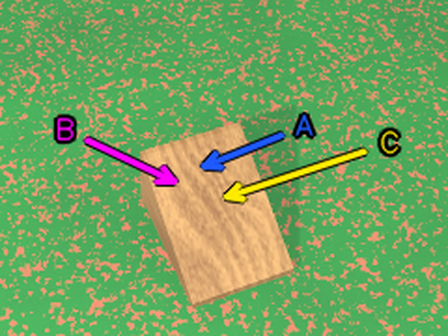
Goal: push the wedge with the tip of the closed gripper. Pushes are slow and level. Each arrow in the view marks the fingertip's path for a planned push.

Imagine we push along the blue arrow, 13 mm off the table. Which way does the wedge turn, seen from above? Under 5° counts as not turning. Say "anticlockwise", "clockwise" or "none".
anticlockwise
